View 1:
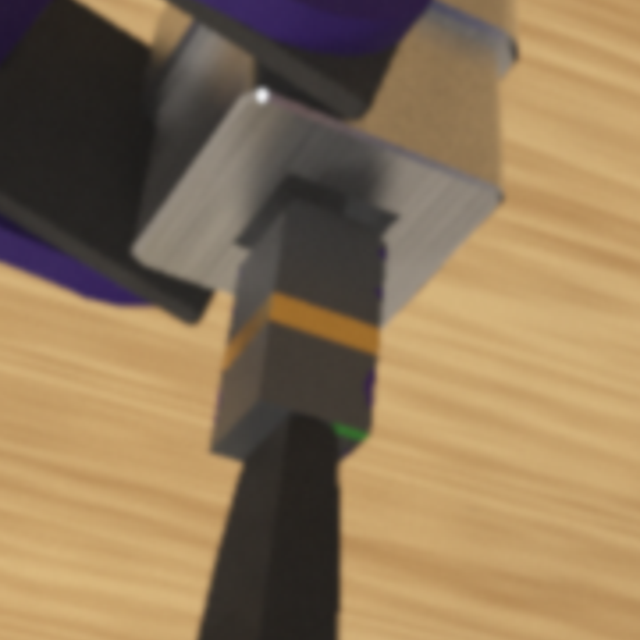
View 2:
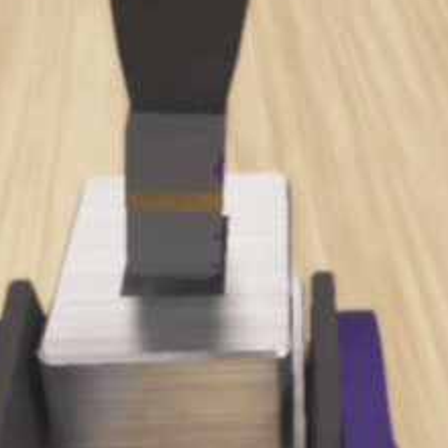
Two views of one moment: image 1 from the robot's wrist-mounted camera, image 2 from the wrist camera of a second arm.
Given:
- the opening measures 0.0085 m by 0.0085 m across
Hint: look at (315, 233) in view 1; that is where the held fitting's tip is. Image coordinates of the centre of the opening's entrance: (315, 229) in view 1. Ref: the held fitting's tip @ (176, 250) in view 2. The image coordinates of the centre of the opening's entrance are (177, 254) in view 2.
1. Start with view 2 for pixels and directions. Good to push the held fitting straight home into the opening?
No. Tilt the held fitting's tail end 4° left, pivoting on its leading end. Then push it straight in.
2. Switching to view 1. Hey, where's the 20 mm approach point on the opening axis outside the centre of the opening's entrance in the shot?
(295, 490)
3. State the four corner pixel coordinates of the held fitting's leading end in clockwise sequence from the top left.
(295, 198), (371, 226), (334, 267), (260, 241)
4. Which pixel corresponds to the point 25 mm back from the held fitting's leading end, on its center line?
(270, 586)
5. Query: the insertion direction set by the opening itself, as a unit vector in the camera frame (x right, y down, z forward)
[-0.02, -0.69, 0.73]
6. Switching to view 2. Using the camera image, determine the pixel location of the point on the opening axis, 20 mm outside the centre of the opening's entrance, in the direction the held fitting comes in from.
(161, 60)
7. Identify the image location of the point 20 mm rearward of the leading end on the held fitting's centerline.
(180, 57)
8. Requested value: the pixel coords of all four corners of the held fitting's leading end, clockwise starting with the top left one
(146, 224), (211, 225), (208, 278), (138, 278)
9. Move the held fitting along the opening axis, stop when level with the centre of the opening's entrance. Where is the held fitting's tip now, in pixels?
(176, 254)
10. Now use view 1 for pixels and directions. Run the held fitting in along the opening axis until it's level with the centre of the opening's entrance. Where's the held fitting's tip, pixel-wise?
(315, 229)
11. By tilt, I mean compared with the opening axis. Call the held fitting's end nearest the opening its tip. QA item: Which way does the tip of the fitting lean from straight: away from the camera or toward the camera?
The tip leans 4° toward the camera.
